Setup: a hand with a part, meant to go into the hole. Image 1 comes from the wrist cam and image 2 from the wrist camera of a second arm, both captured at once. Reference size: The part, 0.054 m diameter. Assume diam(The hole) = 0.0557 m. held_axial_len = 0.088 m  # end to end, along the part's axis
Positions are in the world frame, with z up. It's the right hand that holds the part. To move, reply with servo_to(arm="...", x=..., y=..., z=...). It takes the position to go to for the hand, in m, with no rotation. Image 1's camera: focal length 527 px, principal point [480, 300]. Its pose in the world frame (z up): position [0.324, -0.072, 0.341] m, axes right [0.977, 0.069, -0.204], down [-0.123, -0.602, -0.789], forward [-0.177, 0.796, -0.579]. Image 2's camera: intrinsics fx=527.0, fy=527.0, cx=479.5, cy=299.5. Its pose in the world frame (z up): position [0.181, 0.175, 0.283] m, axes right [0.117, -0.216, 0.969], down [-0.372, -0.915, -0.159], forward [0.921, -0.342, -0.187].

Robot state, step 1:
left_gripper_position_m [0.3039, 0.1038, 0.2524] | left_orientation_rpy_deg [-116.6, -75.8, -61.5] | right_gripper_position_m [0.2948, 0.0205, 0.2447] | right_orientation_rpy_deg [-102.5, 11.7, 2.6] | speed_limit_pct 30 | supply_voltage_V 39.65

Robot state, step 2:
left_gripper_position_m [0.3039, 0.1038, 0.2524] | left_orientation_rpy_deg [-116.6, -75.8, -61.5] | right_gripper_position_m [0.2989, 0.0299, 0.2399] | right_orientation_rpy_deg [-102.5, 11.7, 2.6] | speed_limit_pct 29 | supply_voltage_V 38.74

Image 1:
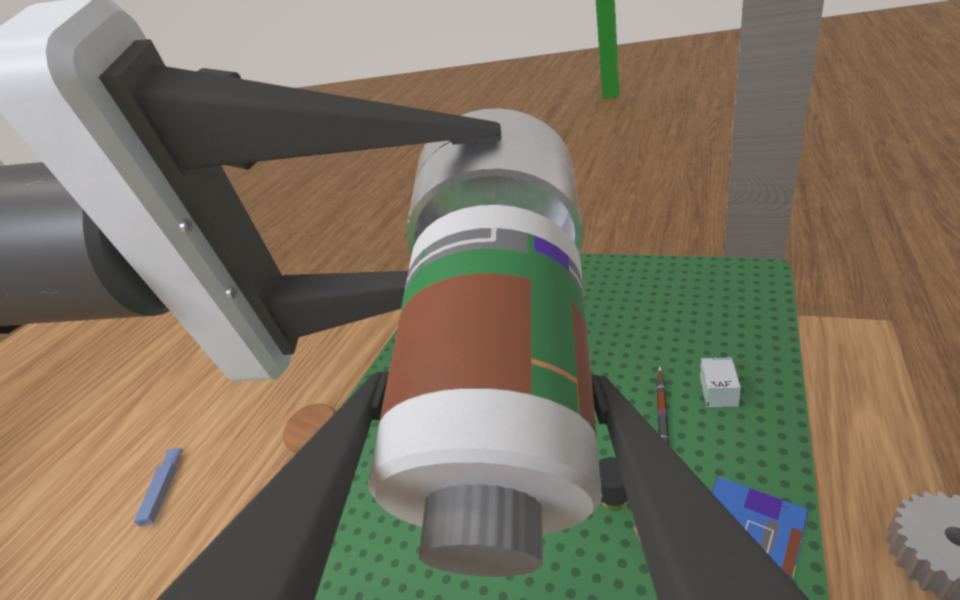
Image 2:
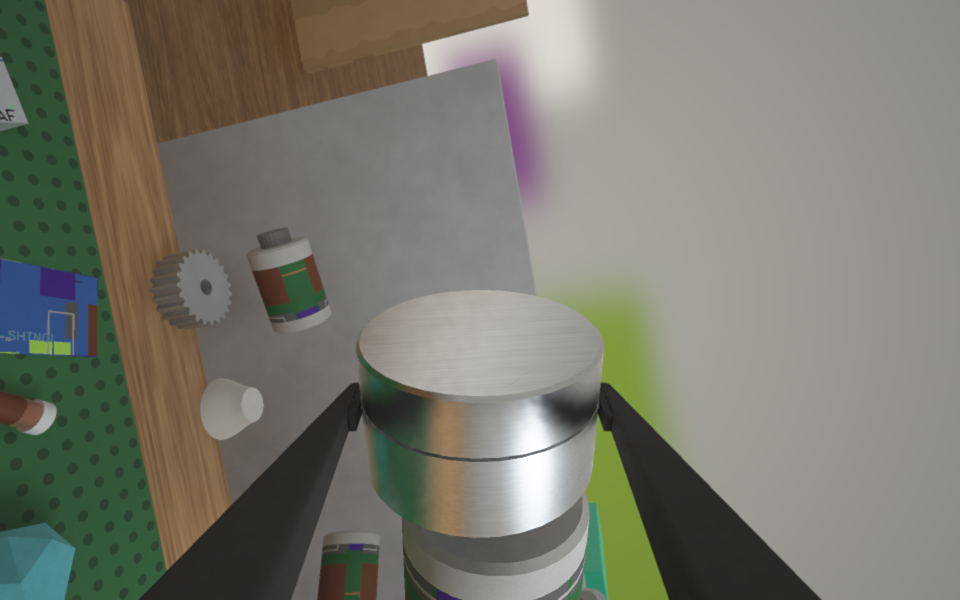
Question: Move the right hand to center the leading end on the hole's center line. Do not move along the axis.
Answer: servo_to(arm="right", x=0.2976, y=0.0308, z=0.2358)
